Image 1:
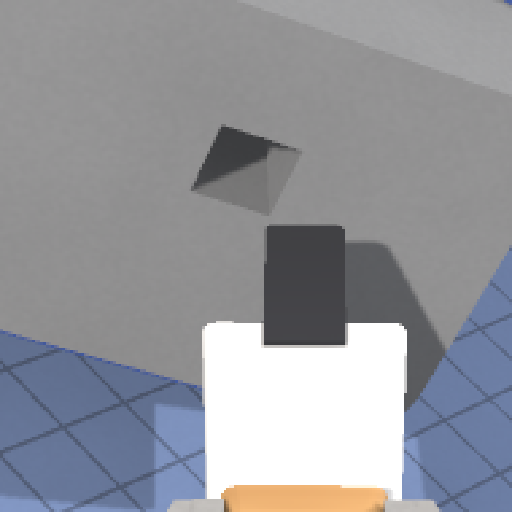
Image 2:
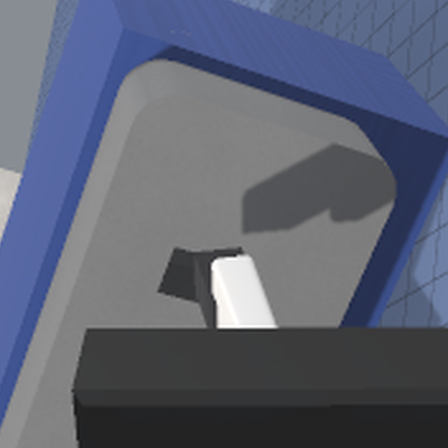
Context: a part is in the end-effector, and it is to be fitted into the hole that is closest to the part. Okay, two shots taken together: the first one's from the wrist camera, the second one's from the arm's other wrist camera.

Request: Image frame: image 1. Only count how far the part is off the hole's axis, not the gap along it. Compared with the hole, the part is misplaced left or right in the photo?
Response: Right

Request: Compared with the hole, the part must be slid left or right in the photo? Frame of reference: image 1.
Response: Left

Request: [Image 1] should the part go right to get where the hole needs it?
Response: no

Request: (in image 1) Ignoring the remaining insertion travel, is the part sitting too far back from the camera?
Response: Yes.

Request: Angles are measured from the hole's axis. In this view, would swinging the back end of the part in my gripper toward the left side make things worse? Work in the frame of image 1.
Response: Yes

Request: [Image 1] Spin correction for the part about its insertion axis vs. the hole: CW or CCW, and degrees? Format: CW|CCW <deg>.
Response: CW 23
